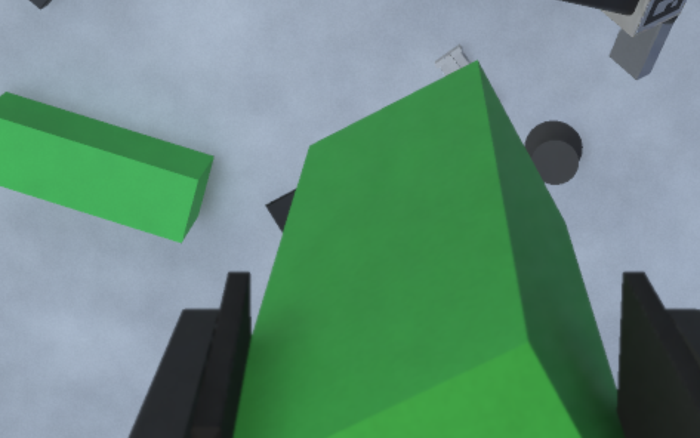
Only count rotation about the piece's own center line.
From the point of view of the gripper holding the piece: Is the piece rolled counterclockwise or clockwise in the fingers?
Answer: Counterclockwise
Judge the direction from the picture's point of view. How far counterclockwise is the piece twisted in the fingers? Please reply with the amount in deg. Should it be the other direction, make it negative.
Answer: 29
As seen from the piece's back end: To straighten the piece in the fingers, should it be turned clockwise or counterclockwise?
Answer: Clockwise
